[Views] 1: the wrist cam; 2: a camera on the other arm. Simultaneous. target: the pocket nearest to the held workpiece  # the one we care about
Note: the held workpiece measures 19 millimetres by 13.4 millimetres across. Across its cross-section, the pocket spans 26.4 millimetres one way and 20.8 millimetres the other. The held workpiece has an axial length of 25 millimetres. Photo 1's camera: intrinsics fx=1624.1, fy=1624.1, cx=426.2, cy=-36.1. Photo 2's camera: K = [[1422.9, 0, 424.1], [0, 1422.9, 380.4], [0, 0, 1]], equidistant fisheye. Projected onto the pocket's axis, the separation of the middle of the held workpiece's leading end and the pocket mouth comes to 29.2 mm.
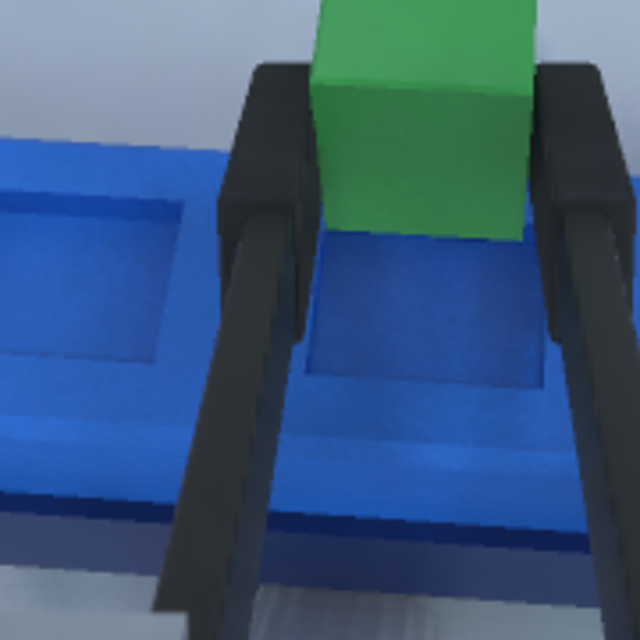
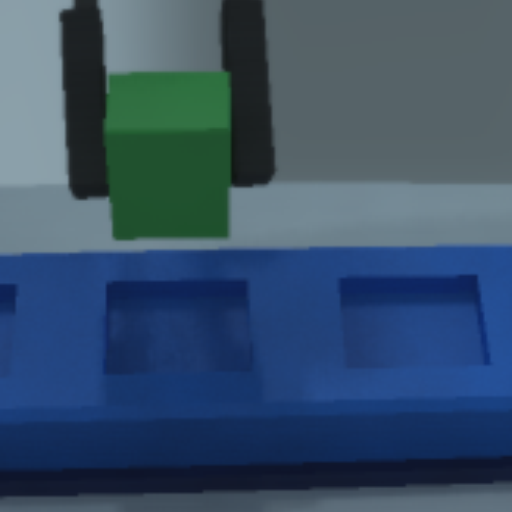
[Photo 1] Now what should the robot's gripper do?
It's lined up and straight, so slide it straight in.
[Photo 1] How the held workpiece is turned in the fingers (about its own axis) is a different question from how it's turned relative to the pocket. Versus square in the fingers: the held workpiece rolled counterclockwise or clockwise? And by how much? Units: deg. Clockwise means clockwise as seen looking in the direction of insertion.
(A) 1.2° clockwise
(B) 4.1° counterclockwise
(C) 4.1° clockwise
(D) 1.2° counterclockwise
C
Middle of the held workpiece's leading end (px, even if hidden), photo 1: (428, 177)
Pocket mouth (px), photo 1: (430, 296)
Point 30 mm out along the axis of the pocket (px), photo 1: (430, 154)
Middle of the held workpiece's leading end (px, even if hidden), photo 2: (171, 209)
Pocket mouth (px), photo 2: (177, 325)
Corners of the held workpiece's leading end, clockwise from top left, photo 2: (118, 182), (225, 181), (226, 237), (116, 239)
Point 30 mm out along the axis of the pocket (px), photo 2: (171, 216)
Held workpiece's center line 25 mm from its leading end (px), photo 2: (168, 102)
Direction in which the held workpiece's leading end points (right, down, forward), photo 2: [-0.11, 0.56, 0.82]
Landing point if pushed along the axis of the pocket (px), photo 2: (177, 315)
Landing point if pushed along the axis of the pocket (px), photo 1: (429, 314)
